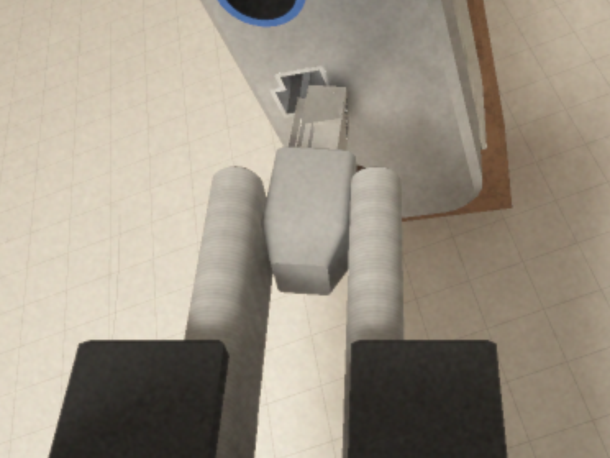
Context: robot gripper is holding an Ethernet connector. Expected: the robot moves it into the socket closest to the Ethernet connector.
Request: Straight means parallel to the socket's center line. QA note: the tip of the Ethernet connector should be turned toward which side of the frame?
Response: Left
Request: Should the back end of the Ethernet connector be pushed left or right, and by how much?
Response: Right, 3°
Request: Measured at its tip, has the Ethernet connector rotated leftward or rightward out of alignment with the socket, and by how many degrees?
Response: Rightward, 3°
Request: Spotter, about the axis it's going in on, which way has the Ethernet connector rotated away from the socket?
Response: Clockwise
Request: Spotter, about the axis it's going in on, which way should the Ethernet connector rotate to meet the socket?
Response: Counterclockwise
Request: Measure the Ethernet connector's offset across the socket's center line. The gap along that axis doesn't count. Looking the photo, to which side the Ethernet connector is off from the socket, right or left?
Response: Right
